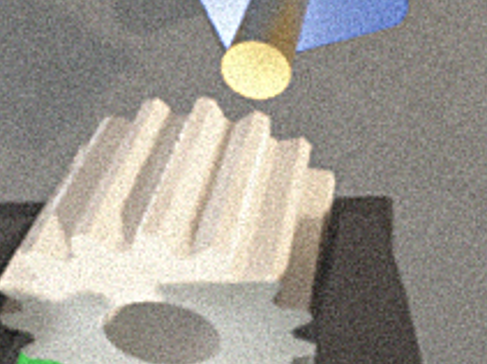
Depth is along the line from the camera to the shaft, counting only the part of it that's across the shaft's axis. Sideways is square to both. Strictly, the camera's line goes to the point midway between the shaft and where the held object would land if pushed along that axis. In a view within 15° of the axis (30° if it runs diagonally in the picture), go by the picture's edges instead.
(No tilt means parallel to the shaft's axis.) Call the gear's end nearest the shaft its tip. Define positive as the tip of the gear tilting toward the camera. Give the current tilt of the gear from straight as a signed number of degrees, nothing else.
4
